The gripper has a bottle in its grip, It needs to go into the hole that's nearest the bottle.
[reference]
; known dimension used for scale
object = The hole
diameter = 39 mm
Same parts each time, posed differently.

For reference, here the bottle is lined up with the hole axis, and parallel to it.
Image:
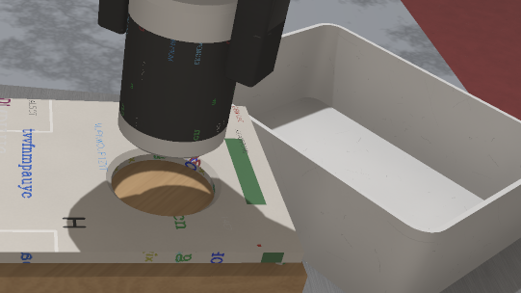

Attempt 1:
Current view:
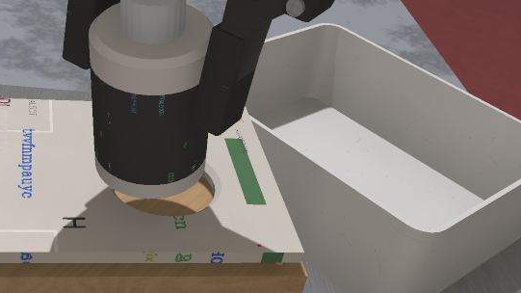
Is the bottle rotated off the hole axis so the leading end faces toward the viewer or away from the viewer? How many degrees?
away, 7°
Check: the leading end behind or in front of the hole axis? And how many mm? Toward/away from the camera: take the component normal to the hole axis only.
in front, 11.7 mm
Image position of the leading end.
[150, 165]
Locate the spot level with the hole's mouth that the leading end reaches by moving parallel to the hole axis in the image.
[146, 196]
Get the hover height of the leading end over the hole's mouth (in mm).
13.6 mm

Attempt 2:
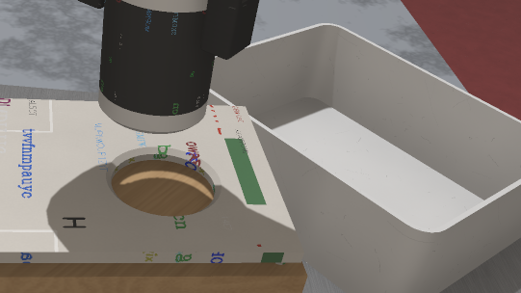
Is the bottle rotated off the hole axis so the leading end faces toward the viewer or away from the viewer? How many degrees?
toward, 2°
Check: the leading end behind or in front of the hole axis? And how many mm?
behind, 4.5 mm
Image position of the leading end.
[151, 108]
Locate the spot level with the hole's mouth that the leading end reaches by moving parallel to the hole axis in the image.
[144, 169]
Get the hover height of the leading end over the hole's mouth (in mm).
26.2 mm

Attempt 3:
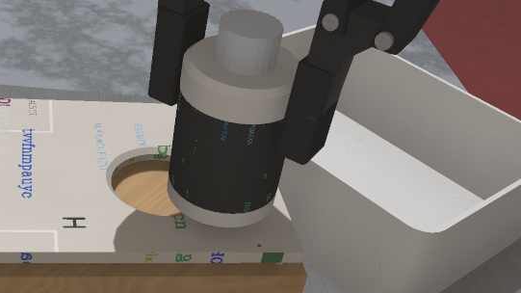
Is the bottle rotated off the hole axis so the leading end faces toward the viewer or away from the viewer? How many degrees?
away, 2°
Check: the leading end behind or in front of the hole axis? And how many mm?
in front, 10.3 mm
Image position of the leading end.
[219, 196]
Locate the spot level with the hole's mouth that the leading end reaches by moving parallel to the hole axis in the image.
[217, 206]
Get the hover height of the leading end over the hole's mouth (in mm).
4.4 mm

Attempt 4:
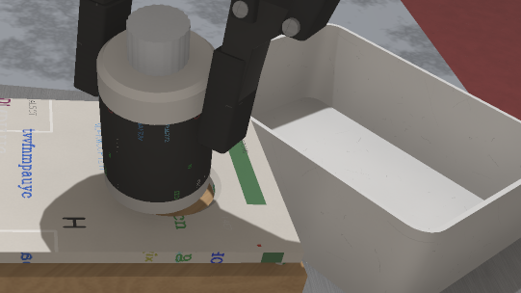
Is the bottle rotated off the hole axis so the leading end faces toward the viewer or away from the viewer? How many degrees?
away, 11°
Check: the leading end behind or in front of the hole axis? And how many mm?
in front, 5.0 mm
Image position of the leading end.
[157, 178]
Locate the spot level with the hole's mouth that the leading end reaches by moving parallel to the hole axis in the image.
[155, 186]
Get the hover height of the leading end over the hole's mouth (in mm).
3.7 mm

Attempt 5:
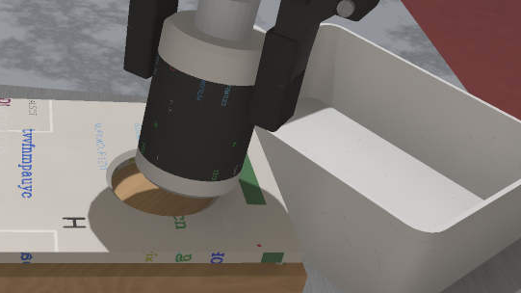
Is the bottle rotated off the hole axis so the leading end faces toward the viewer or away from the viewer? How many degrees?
toward, 7°
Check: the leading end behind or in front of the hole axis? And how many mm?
in front, 2.6 mm
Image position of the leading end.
[185, 172]
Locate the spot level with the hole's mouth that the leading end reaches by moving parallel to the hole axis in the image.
[183, 186]
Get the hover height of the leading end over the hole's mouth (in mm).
6.3 mm

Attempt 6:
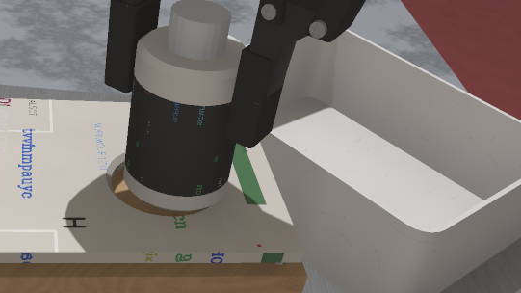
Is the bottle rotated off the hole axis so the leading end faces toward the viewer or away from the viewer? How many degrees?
toward, 2°
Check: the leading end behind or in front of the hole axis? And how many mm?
in front, 2.4 mm
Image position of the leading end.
[174, 183]
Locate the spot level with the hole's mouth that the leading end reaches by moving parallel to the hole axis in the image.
[174, 185]
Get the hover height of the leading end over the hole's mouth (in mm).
0.6 mm

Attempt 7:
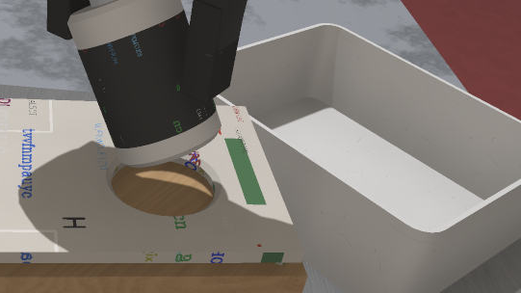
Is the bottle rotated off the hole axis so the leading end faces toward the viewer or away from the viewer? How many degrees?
toward, 17°
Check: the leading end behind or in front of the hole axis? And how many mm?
in front, 2.0 mm
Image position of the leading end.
[171, 147]
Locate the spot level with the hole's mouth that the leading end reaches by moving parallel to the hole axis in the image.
[166, 183]
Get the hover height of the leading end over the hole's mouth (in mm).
15.9 mm
